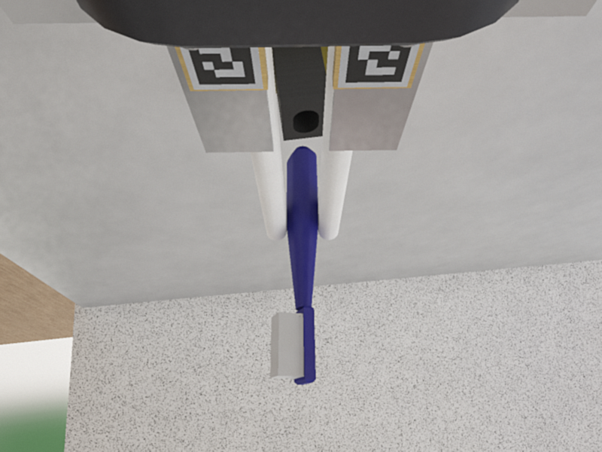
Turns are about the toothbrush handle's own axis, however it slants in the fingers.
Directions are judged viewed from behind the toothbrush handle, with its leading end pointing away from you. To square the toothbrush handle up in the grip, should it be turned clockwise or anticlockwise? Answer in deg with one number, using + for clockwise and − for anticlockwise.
-21
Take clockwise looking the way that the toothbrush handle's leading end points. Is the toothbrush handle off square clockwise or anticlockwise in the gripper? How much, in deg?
21 degrees clockwise
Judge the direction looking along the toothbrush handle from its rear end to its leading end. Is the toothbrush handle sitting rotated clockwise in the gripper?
yes
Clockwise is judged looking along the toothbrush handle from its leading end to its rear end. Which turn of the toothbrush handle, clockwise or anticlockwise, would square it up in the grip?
clockwise
